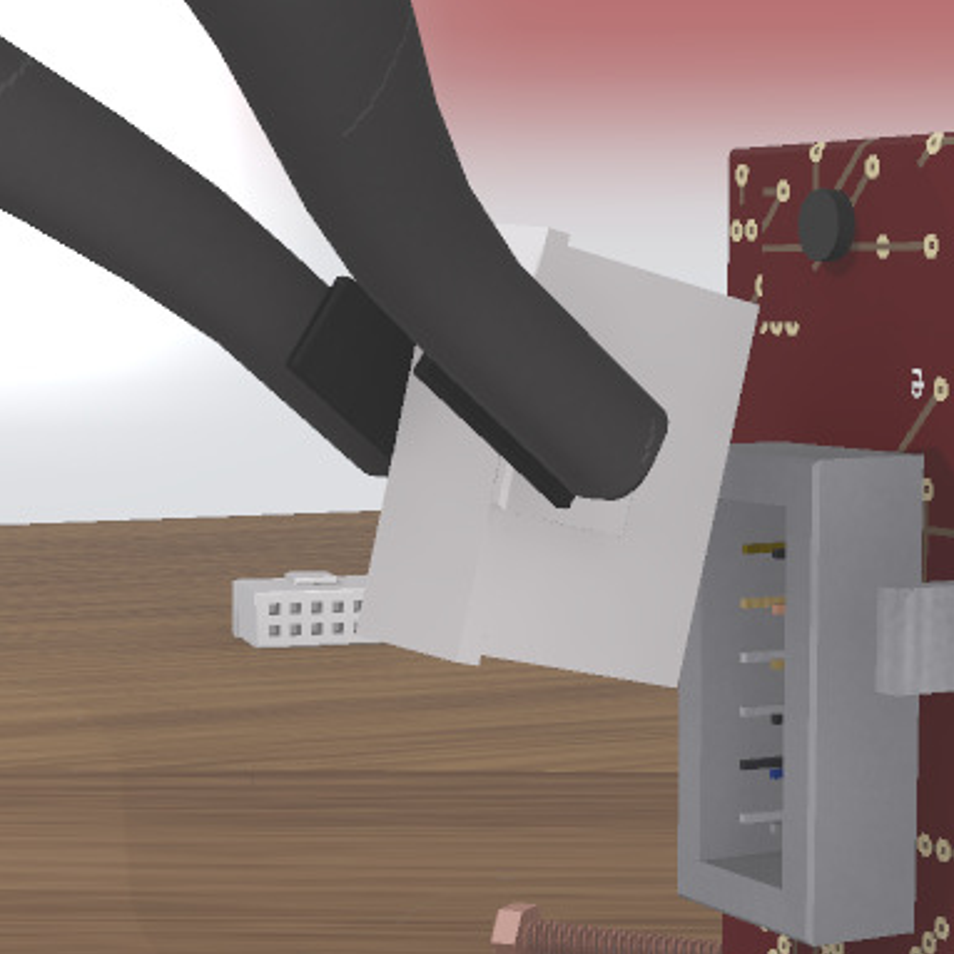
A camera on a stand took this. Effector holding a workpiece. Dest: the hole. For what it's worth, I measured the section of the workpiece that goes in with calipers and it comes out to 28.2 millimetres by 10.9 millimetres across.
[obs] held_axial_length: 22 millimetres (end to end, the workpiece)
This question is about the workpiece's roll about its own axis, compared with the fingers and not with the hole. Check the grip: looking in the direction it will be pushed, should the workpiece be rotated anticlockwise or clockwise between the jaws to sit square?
It should be rotated anticlockwise between the jaws.
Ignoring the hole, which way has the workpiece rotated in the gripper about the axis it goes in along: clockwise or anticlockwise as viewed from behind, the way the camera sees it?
clockwise
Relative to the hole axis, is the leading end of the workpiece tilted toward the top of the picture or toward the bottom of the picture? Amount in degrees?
11 deg down
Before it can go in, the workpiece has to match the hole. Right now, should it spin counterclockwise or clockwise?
counterclockwise
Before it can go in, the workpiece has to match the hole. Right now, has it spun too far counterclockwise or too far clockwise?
clockwise
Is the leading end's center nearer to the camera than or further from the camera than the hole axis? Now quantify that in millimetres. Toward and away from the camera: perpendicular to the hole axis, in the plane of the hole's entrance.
2.8 mm nearer
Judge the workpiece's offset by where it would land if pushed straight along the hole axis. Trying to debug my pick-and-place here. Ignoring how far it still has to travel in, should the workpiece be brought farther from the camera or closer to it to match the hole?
Farther
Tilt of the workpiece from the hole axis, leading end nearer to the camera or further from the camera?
Further
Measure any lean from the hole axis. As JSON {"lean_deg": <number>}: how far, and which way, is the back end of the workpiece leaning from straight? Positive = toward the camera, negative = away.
{"lean_deg": 14}
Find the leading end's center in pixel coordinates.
[669, 489]
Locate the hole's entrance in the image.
[741, 689]
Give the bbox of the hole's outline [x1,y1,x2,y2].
[699, 495, 786, 889]
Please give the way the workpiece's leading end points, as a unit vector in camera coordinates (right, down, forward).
[0.74, 0.12, 0.66]
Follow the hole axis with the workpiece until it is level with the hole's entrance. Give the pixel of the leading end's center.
[748, 485]
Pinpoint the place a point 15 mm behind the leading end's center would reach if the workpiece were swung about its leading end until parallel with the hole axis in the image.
[489, 497]
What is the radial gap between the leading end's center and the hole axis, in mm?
15.6
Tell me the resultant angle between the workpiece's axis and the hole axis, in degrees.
18
